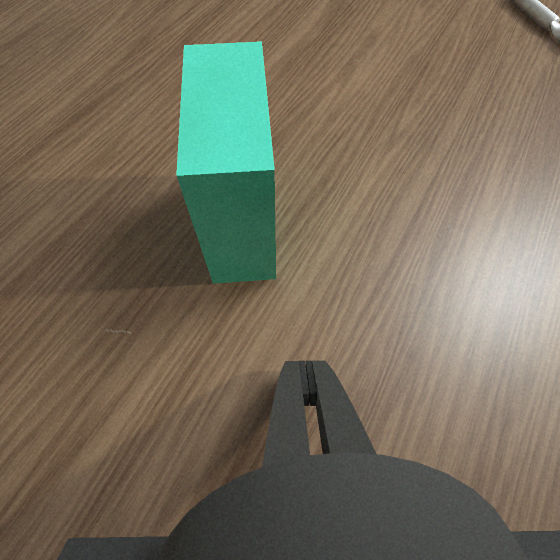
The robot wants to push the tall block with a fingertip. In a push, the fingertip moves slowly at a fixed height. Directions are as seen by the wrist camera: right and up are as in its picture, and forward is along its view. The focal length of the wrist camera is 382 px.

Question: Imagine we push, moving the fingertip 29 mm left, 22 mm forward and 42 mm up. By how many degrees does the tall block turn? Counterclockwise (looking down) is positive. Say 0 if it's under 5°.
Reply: -7

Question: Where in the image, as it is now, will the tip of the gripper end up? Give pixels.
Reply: (235, 258)

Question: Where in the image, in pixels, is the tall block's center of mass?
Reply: (235, 174)

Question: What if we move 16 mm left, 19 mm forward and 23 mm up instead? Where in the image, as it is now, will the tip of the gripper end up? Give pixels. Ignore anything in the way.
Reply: (264, 303)
